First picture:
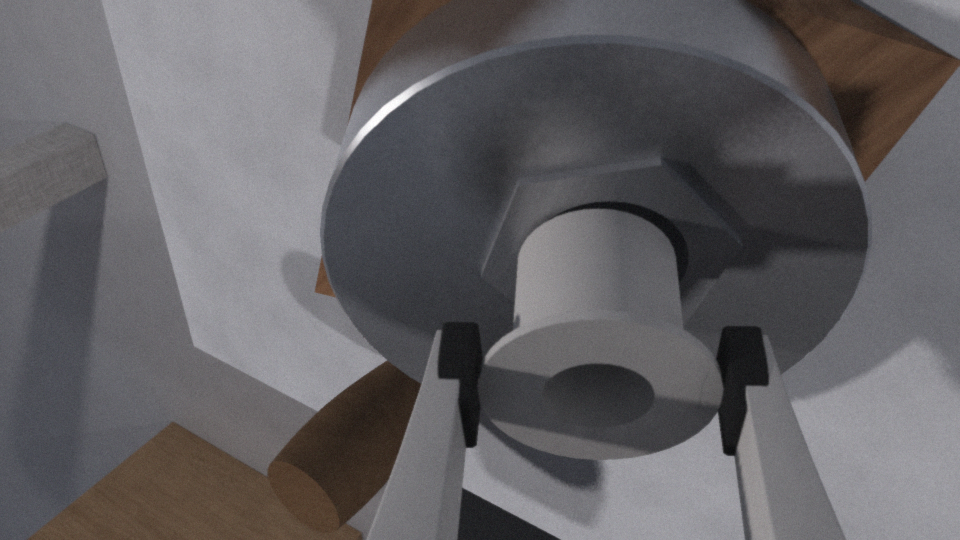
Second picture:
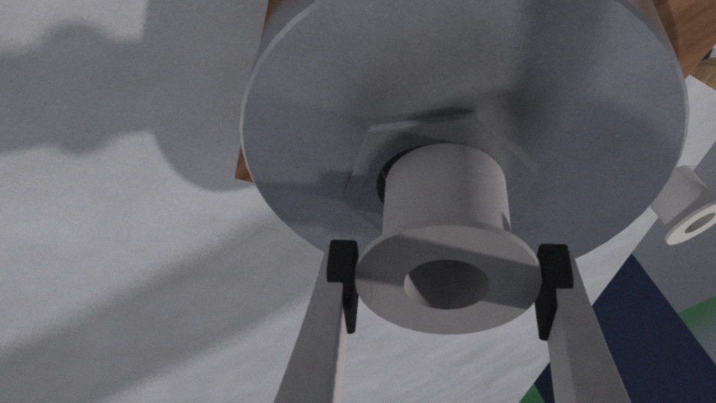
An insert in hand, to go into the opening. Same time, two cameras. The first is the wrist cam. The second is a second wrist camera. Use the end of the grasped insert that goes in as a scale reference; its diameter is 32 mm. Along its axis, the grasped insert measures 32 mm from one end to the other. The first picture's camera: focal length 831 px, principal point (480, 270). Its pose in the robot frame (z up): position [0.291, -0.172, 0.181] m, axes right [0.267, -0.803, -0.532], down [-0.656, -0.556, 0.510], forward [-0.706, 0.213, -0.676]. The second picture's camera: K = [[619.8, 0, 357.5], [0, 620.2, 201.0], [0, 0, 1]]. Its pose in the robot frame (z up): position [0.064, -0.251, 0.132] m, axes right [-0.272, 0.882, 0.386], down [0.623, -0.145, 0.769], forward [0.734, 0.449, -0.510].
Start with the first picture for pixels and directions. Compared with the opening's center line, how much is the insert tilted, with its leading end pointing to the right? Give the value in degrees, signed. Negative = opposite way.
0.1
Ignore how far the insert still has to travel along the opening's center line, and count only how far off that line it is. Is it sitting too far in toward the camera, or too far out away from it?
Too far out away from it
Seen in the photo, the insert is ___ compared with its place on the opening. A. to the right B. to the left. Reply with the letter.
B
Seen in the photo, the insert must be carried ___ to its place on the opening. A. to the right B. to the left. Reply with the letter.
A
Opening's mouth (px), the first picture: (606, 262)
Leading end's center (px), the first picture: (595, 266)
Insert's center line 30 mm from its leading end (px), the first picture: (597, 387)
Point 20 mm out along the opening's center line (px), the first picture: (608, 337)
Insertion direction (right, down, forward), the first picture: [0.08, -0.71, 0.70]
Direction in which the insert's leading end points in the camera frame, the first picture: [0.08, -0.73, 0.68]
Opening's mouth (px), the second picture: (436, 188)
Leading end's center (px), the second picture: (444, 187)
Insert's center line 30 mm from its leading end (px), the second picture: (446, 278)
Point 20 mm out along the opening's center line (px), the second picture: (436, 246)
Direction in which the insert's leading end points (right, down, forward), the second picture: [0.08, -0.73, 0.68]
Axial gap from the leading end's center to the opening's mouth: 0.5 mm
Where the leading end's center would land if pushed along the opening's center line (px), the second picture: (444, 186)
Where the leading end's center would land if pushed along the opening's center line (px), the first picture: (595, 264)
